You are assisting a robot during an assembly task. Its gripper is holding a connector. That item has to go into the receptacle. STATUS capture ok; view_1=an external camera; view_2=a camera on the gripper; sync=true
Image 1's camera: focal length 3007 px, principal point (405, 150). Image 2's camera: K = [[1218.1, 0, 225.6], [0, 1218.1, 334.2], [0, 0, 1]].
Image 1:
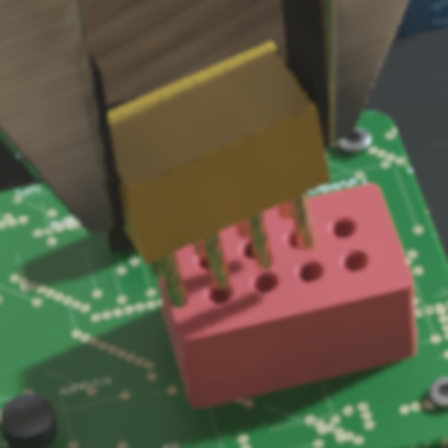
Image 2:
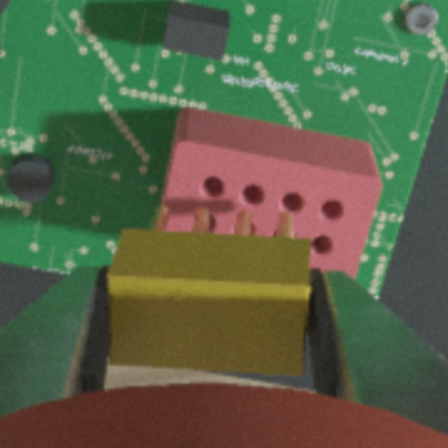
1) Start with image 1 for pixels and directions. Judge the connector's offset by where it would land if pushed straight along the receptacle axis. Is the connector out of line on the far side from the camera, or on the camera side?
On the camera side, 2.4 mm.
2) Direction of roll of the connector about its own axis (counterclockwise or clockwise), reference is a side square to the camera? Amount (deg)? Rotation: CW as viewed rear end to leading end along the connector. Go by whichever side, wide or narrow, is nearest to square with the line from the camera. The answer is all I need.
13.8° counterclockwise
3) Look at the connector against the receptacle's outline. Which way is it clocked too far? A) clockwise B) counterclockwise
B
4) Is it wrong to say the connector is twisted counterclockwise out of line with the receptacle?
No
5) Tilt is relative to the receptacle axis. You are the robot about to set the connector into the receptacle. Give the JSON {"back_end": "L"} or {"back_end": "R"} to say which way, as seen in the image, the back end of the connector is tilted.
{"back_end": "L"}
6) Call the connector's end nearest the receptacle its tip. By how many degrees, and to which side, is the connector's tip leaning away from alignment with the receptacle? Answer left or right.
4.3 degrees, right
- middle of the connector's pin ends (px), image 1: (234, 256)
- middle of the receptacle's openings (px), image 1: (281, 259)
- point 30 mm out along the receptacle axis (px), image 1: (261, 68)
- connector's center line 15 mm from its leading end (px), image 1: (212, 166)
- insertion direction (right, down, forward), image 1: [0.04, 0.68, 0.73]
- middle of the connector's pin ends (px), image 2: (223, 234)
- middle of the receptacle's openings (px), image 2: (267, 217)
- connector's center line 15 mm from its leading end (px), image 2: (213, 291)
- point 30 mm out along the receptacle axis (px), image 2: (276, 339)
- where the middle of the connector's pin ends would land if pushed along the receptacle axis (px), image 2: (223, 220)
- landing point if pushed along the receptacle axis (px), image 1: (237, 281)
